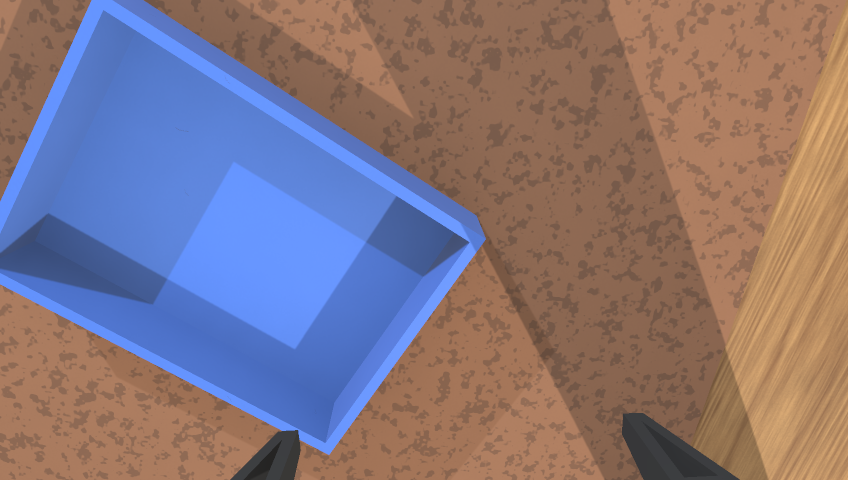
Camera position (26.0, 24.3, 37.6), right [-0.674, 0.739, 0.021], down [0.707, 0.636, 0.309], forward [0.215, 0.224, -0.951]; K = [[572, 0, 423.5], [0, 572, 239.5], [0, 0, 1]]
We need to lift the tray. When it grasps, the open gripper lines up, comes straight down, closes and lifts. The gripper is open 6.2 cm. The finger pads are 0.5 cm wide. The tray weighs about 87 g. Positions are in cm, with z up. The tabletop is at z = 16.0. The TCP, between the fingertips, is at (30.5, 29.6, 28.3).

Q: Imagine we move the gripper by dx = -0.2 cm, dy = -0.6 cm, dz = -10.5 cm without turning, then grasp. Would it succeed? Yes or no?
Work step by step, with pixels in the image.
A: Open fingertips: (343, 240) and (514, 232)
Their height above the table: 1.9 cm
Way in: clear.
The fingers overlap it by 1.1 cm from their tips.
Width at the pads: 0.9 cm
Once gripped, the pads press on it about 20° from head-on.
Weight: about 87 g
Center of mass: (244, 235), 8.4 cm horizontally from the middle of where it's gripped
The pads can hold that.
Answer: Yes

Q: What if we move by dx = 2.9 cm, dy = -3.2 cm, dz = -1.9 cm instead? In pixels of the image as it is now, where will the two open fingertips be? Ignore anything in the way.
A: (121, 388) and (401, 374)
